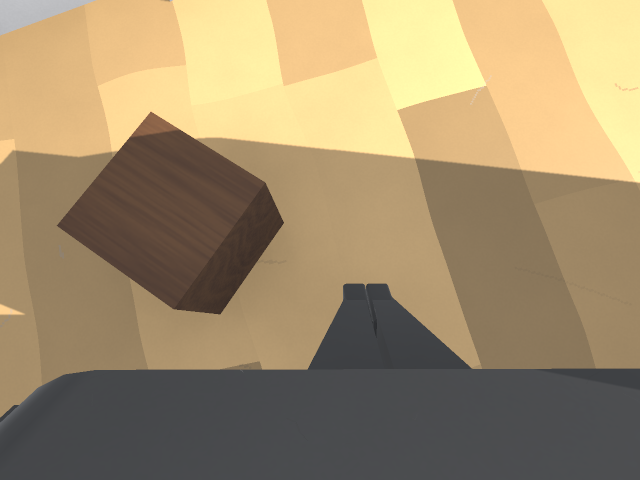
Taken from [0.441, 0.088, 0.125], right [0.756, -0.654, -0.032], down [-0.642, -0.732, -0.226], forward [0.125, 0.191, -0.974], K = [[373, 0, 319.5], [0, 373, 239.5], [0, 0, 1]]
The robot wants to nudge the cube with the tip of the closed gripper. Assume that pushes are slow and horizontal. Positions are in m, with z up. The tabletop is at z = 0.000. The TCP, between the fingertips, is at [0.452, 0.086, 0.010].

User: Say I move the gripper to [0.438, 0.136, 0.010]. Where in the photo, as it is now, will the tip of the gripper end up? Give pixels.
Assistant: [227, 217]

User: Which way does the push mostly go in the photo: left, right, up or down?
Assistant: left

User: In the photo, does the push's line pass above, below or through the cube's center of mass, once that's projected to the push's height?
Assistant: Above it

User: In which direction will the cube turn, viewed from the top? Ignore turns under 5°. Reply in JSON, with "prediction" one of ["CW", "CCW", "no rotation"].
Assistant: {"prediction": "CCW"}
